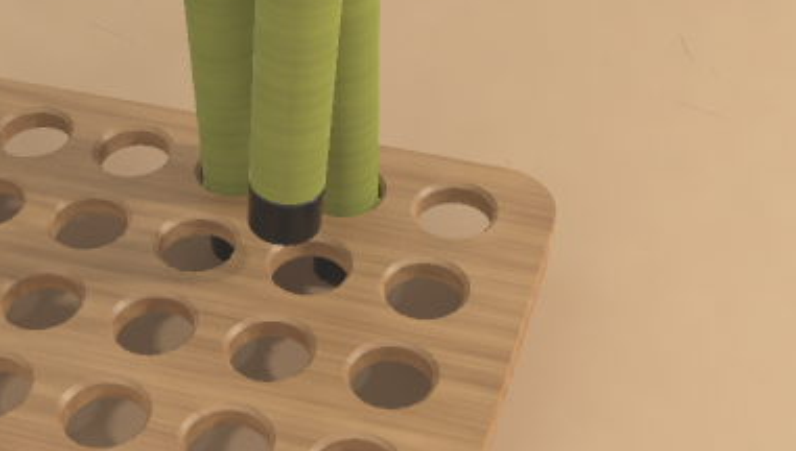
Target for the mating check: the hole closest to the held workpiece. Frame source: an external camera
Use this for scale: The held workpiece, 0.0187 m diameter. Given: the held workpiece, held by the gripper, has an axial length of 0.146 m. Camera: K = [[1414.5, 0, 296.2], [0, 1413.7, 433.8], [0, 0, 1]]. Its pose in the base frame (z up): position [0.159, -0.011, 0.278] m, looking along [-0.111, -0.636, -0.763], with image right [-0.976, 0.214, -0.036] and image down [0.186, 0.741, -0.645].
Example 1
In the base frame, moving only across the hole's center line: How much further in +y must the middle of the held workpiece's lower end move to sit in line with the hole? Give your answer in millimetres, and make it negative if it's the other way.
+2.9
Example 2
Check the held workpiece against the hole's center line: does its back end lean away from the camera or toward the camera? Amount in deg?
toward, 1.9 degrees
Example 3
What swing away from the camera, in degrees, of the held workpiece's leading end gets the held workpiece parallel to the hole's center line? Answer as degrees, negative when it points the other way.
-1.9
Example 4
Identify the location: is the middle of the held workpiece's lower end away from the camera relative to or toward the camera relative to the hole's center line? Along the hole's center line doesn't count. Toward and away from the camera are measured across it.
away
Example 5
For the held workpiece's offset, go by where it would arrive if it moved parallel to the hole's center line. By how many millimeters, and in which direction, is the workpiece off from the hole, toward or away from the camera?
1.9 mm away from the camera
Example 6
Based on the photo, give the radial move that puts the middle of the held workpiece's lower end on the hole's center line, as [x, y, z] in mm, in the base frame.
[-5.1, 2.9, 0.0]
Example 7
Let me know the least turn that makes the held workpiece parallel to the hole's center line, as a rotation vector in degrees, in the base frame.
[3, 5, 0]
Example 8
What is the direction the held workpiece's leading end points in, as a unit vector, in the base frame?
[0.08, -0.05, -1.00]
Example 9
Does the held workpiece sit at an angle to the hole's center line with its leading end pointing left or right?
left
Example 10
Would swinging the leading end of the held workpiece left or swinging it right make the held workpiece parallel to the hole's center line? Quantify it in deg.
right, 5.1 degrees
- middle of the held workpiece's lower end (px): (284,222)
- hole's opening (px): (308,263)
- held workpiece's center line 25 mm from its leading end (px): (289,145)
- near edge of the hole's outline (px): (309,291)
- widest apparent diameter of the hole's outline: 79 px
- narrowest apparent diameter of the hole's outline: 54 px
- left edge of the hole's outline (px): (268,265)
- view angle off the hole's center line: 47.1 degrees
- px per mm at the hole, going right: 3.9
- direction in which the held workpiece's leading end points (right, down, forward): [-0.05, 0.62, 0.78]
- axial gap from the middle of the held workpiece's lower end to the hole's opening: 12.7 mm
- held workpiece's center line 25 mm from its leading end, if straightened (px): (279,143)
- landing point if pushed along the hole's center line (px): (286,260)
